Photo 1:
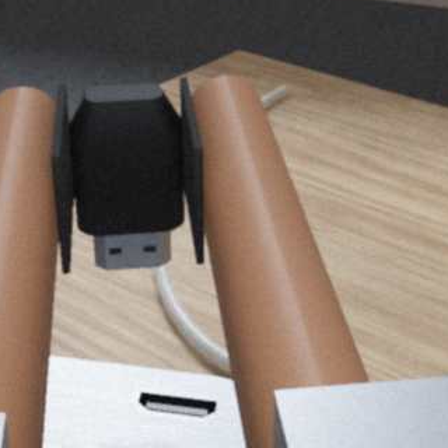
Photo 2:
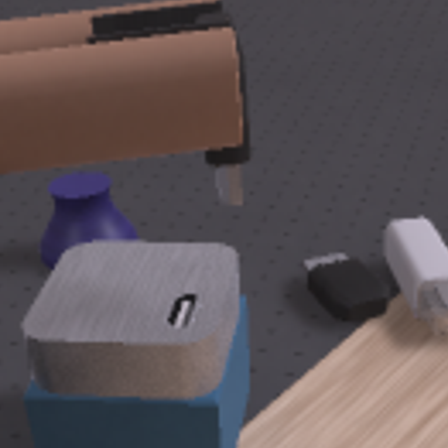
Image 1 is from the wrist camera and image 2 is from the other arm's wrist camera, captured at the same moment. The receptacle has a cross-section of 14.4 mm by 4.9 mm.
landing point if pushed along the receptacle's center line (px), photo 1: [131, 361]
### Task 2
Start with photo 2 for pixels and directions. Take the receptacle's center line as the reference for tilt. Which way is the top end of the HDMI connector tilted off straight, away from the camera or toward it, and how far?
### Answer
Away from the camera, 4 degrees
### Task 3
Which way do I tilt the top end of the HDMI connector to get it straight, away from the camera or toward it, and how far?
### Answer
Toward the camera, 4 degrees
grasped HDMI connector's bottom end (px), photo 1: [133, 262]
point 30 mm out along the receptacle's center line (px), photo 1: [183, 265]
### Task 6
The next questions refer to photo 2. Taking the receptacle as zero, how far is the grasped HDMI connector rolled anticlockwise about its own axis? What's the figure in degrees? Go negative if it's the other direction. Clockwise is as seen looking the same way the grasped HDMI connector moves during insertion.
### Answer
+13
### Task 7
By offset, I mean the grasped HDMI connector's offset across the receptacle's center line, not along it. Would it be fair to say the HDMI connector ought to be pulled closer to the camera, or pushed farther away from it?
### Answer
pulled
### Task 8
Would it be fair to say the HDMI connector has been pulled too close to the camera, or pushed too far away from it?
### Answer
pushed
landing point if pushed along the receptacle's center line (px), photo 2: [234, 288]
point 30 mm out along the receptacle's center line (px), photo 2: [169, 180]
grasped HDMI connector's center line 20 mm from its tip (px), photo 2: [221, 97]
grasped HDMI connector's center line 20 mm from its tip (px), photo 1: [128, 167]
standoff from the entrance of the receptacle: 22.5 mm
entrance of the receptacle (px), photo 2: [181, 310]
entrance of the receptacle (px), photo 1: [176, 405]
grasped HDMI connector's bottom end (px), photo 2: [229, 194]
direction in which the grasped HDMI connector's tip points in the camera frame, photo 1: [0.02, 0.90, 0.43]
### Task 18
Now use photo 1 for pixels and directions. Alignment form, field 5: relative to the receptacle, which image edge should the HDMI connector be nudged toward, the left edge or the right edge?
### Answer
Right edge
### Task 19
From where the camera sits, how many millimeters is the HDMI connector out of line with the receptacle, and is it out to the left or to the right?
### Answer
8.8 mm, to the left
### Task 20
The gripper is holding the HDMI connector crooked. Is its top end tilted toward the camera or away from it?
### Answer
toward
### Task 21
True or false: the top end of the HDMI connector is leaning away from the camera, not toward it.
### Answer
False
